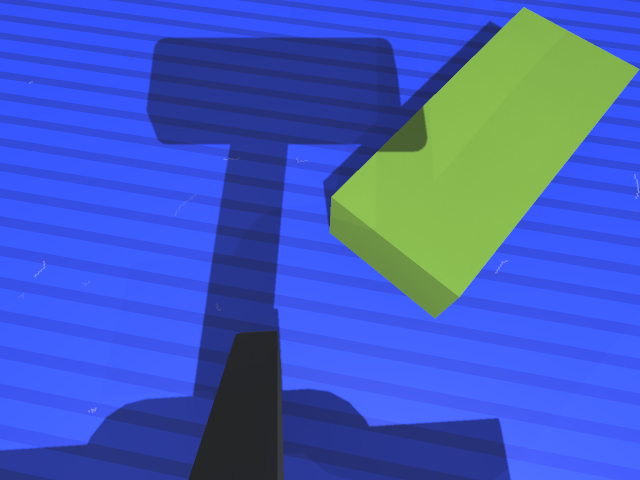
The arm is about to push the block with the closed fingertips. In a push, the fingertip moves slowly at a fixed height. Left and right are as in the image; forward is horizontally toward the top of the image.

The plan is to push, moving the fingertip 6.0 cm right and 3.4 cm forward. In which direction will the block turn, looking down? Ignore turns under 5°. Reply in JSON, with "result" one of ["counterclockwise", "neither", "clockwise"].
{"result": "counterclockwise"}
